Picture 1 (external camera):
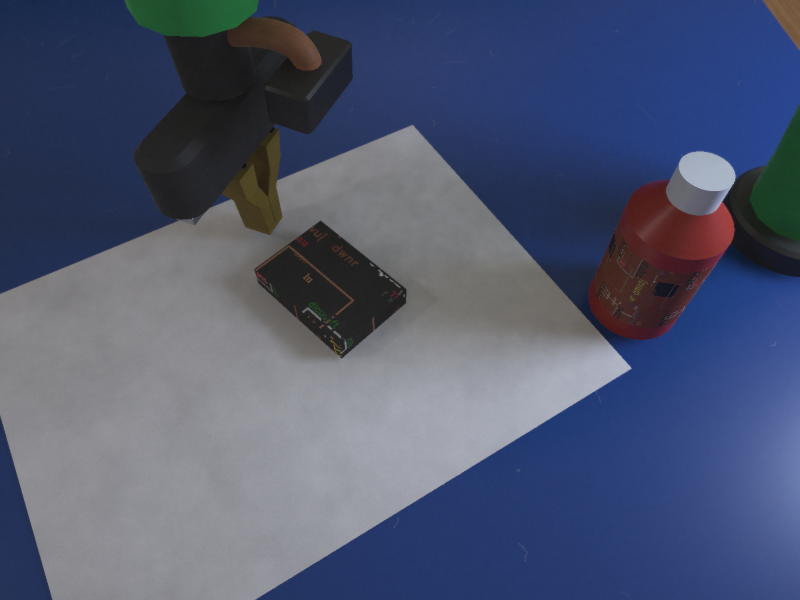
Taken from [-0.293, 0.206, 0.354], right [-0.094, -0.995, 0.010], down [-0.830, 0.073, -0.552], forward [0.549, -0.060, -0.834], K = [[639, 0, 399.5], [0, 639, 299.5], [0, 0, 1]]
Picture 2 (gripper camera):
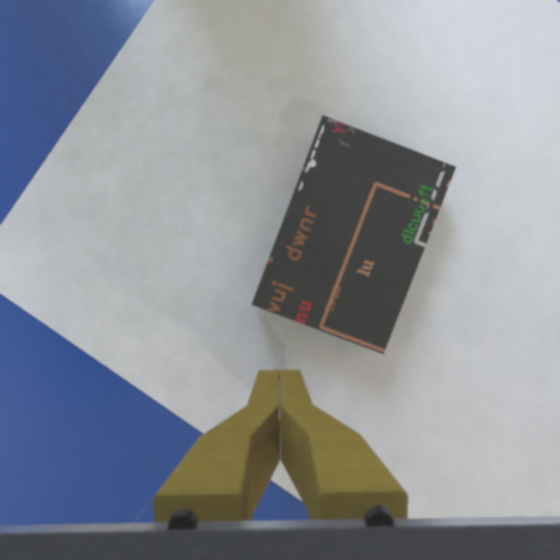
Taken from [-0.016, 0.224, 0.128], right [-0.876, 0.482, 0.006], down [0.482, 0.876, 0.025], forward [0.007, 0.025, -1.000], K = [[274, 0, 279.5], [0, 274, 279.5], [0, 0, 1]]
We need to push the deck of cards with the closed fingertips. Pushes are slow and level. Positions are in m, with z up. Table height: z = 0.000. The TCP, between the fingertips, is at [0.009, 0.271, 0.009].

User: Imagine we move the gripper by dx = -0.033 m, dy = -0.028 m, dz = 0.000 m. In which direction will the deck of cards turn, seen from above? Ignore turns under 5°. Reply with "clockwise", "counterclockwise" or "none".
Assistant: none
